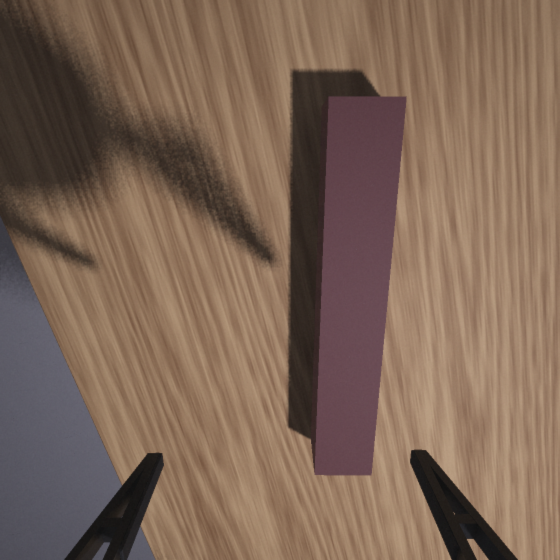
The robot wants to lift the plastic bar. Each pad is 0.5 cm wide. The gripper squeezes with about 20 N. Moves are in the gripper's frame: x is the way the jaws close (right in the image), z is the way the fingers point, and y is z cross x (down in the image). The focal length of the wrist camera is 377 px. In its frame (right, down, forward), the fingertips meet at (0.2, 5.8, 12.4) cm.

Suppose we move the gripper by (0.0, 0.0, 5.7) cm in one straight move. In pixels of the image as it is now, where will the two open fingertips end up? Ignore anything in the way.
(199, 369) and (371, 366)

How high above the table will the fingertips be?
3.7 cm

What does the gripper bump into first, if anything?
Nothing

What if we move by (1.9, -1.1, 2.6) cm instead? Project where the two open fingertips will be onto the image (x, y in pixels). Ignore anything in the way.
(229, 385) and (440, 382)
